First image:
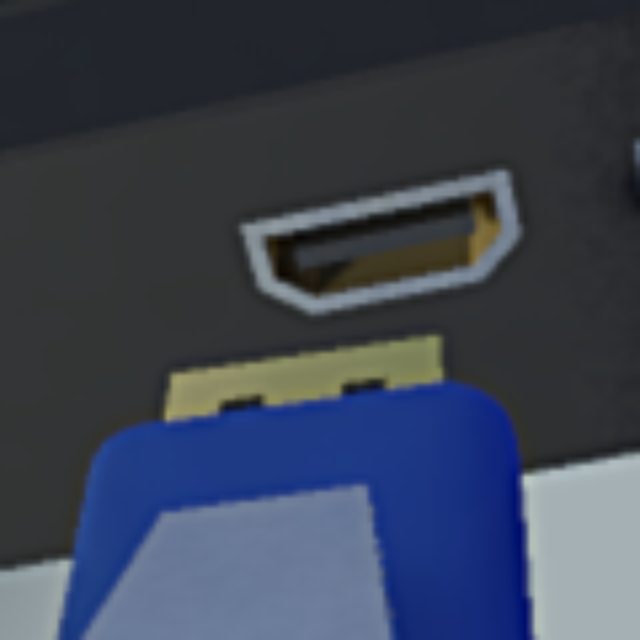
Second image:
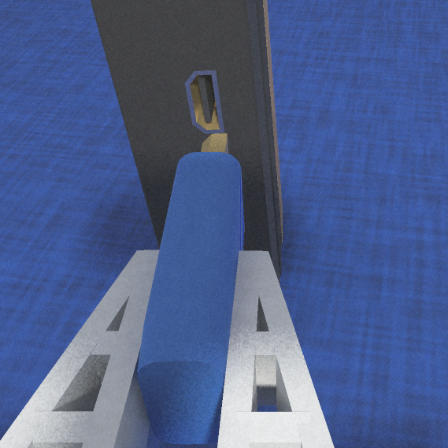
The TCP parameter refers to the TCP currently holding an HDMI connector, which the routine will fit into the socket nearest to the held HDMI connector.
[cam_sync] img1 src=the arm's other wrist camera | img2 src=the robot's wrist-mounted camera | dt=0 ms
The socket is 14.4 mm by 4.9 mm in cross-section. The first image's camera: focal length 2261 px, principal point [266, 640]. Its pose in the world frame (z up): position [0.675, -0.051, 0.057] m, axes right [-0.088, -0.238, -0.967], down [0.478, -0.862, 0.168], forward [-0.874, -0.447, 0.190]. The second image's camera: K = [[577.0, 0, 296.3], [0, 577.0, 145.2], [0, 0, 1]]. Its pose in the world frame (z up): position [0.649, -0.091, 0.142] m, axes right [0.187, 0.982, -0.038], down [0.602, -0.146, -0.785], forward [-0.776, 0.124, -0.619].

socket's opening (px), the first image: [385, 247]
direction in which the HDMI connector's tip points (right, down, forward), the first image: [0.05, -0.61, 0.79]
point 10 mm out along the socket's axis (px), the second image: [198, 130]
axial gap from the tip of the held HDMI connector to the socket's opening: 23.7 mm

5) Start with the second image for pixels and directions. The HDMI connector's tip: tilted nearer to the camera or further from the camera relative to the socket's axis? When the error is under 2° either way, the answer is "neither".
neither
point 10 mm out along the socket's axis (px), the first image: [384, 331]
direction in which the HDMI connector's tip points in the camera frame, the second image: [-0.03, -0.62, 0.79]
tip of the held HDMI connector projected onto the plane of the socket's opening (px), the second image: [227, 92]
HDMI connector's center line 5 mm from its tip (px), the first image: [309, 441]
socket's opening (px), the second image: [204, 103]

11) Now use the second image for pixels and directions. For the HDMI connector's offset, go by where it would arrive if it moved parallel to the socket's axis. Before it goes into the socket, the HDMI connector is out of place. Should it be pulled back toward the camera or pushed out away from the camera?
Pushed out

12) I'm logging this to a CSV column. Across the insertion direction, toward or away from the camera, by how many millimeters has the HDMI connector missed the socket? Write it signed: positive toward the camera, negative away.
3.8
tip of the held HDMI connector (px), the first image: [313, 389]
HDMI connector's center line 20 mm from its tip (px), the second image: [206, 245]

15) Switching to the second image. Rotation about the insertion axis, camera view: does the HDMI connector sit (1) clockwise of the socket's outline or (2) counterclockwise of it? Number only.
1

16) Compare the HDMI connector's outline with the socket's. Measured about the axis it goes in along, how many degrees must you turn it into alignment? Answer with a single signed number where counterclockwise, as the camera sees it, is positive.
+3 degrees
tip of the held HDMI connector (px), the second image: [217, 163]

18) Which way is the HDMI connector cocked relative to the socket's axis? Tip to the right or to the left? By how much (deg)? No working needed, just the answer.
left, 1°
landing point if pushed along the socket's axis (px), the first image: [324, 179]
